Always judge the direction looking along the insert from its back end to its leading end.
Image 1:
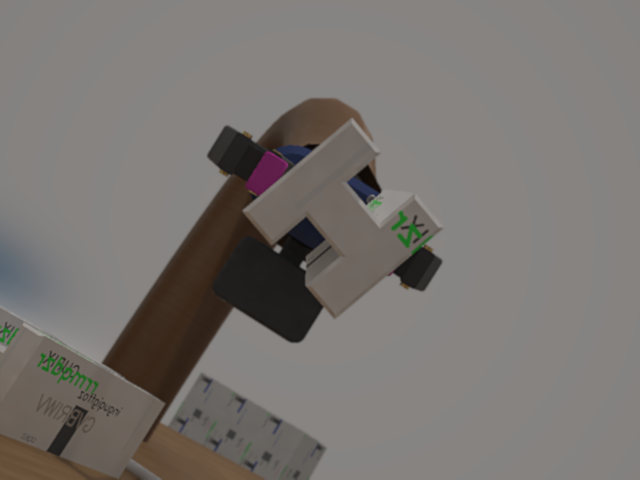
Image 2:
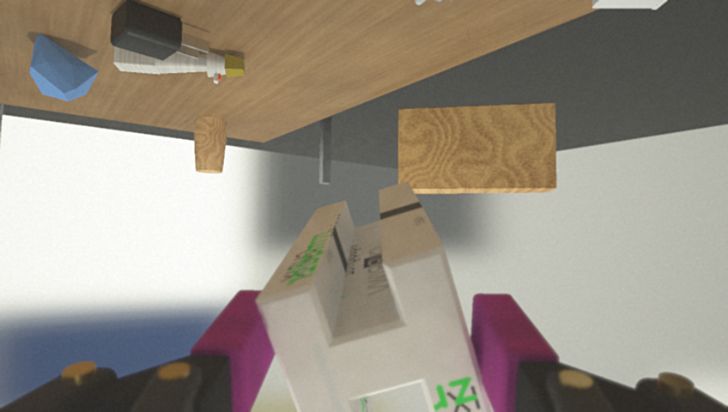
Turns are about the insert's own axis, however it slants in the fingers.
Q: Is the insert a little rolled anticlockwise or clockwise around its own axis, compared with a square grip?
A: Anticlockwise
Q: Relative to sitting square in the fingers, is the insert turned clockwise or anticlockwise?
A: Anticlockwise
